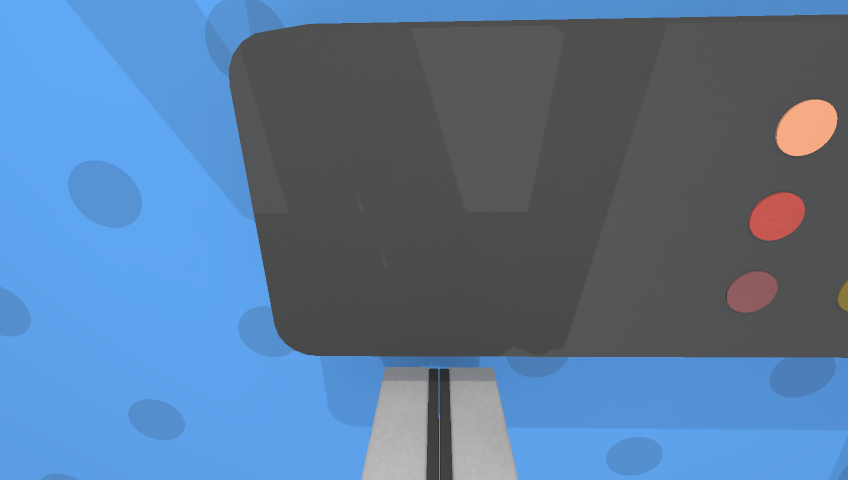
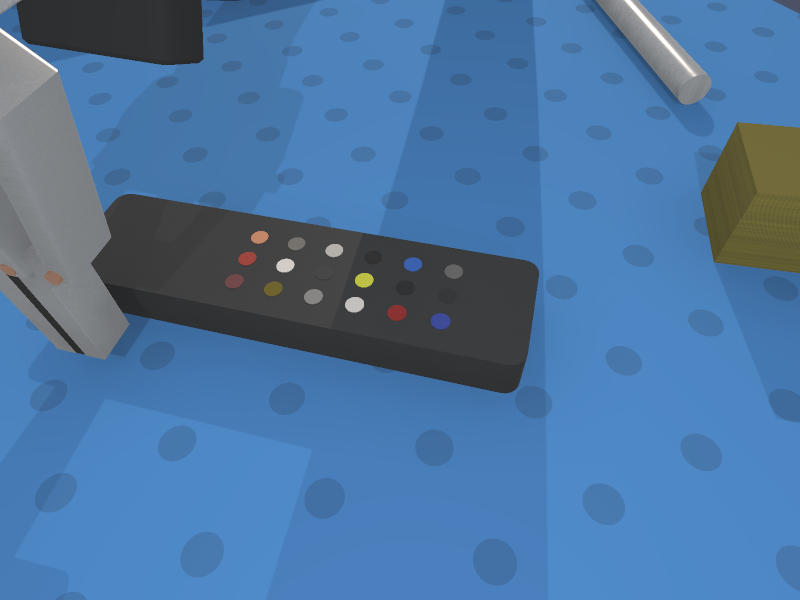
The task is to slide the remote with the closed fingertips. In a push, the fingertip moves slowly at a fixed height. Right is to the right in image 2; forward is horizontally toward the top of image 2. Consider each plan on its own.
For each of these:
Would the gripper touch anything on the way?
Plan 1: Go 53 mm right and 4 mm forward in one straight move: Yes.
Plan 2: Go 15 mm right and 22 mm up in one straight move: No.
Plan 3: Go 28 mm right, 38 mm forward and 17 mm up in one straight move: Yes.
